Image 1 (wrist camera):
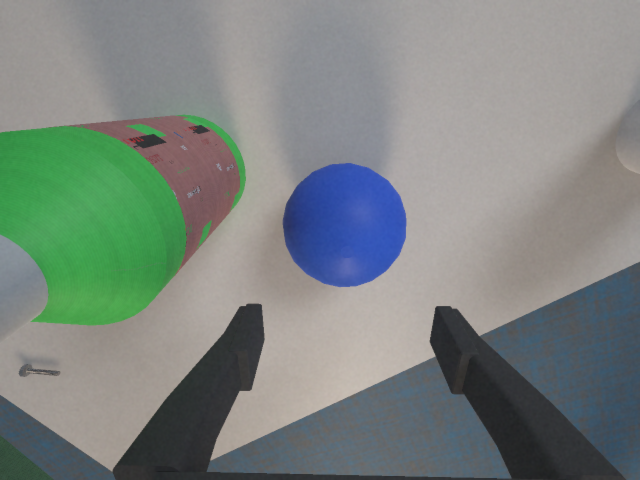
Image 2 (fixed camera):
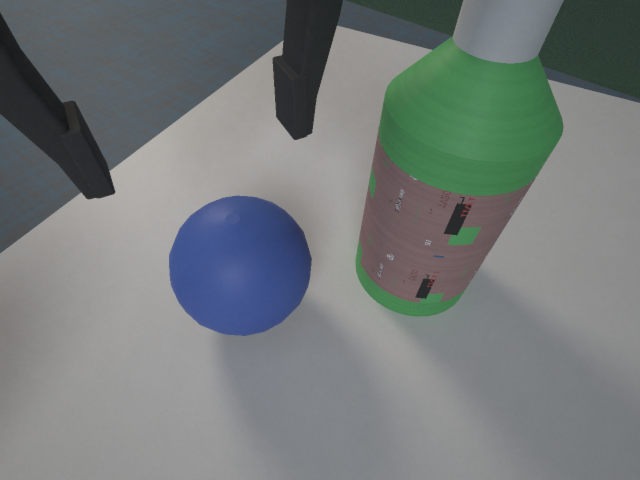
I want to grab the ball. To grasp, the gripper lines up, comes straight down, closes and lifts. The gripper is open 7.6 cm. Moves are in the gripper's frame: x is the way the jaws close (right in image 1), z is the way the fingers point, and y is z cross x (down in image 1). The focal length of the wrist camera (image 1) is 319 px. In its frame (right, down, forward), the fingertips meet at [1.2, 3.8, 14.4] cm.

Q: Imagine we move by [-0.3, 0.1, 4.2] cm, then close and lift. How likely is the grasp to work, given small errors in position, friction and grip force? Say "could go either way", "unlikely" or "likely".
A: could go either way

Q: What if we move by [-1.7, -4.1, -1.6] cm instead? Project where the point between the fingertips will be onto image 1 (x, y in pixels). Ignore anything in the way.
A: [305, 258]

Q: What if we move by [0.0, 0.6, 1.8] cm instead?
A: [344, 309]
